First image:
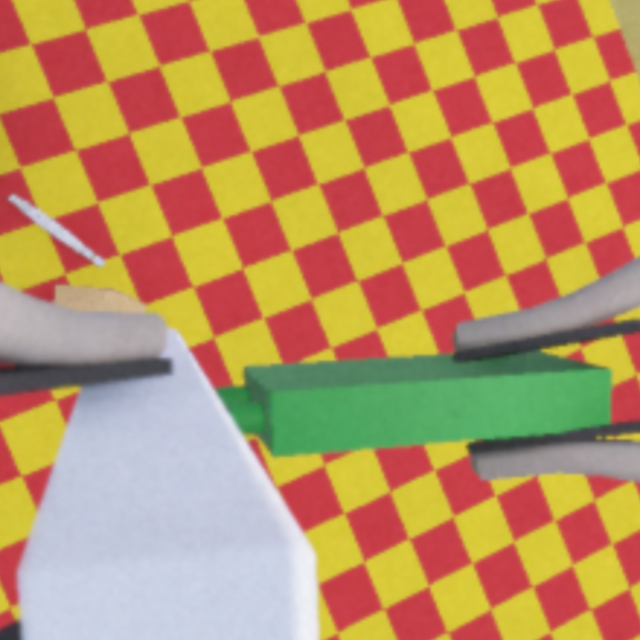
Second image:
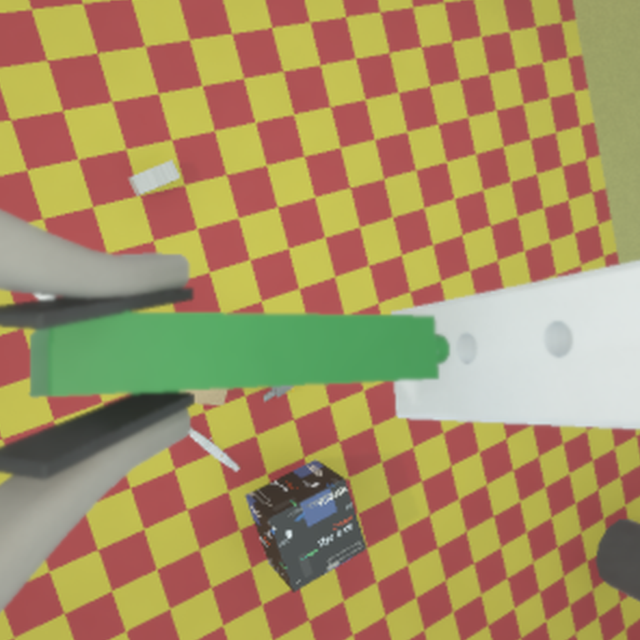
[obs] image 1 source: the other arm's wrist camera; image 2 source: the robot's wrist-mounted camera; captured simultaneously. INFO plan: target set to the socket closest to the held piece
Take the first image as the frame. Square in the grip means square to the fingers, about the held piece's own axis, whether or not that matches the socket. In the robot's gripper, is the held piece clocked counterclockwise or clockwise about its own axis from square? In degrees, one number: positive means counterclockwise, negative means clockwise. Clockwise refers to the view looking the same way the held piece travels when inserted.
14
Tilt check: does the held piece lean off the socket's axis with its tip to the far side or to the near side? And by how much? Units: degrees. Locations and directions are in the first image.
0°
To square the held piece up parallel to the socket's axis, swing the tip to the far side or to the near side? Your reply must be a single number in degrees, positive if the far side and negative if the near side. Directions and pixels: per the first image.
0
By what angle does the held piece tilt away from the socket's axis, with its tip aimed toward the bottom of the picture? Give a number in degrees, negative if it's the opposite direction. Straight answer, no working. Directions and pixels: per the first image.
0
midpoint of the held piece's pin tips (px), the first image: (220,410)
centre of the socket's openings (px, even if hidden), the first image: (188,412)
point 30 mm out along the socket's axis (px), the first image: (338,401)
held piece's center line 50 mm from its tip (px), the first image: (459,392)
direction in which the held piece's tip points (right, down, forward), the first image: [-0.97, 0.06, -0.24]
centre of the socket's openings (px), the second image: (434,351)
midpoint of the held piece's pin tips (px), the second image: (411,352)
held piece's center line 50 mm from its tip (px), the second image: (187,357)
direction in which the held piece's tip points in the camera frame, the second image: [0.89, 0.03, 0.46]
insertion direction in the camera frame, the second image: [0.89, 0.03, 0.46]
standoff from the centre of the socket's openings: 6 mm
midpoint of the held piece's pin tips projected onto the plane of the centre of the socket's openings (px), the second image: (434,351)
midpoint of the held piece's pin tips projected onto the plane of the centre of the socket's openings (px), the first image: (188,412)
